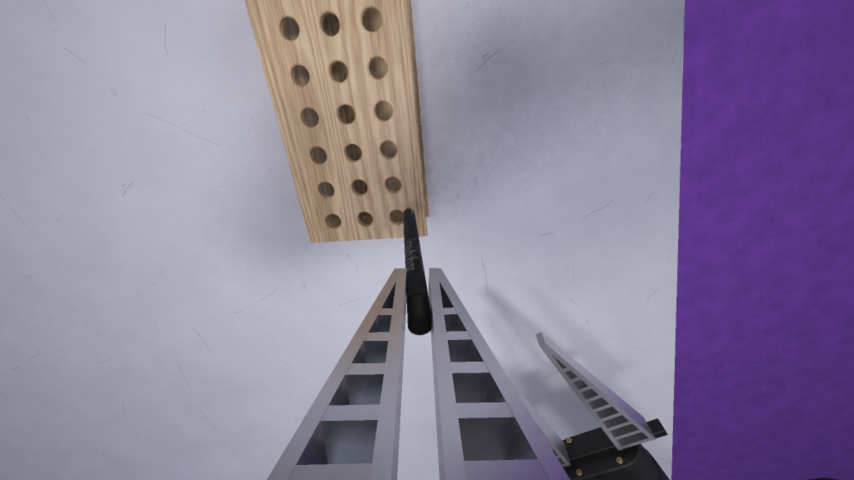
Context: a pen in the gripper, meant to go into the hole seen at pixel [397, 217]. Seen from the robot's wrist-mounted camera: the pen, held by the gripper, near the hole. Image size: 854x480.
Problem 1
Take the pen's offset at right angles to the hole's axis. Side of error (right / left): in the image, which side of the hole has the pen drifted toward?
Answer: Right

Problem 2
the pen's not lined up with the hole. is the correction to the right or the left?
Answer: to the left

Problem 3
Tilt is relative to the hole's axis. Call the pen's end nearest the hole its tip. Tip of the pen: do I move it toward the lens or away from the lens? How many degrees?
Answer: Toward the lens, 5.6°

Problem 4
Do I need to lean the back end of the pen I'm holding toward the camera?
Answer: No.

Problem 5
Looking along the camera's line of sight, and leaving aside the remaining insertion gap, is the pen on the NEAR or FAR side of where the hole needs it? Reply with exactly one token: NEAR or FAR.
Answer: NEAR

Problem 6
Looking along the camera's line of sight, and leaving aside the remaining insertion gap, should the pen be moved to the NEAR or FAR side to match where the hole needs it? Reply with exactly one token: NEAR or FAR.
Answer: FAR

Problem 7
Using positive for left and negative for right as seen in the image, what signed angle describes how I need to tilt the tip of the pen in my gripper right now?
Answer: -5.8°
